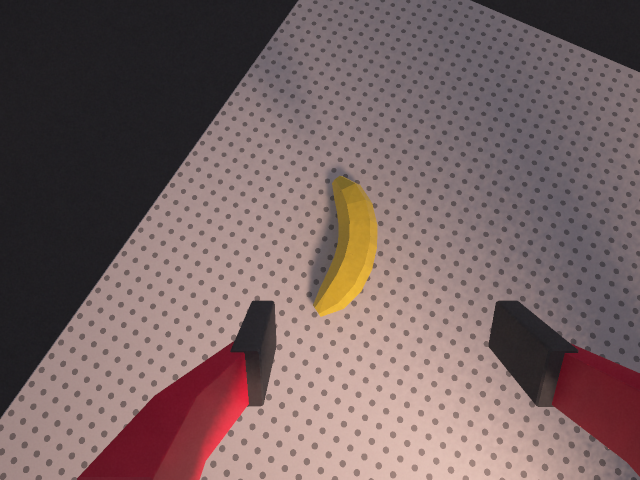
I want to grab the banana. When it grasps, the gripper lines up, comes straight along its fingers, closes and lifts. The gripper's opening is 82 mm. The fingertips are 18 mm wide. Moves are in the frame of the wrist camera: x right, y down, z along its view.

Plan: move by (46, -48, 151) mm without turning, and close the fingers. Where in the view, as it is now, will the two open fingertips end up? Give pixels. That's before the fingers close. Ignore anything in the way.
(354, 220) and (451, 220)

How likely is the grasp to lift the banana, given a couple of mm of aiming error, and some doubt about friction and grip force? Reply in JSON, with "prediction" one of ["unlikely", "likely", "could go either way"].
{"prediction": "unlikely"}
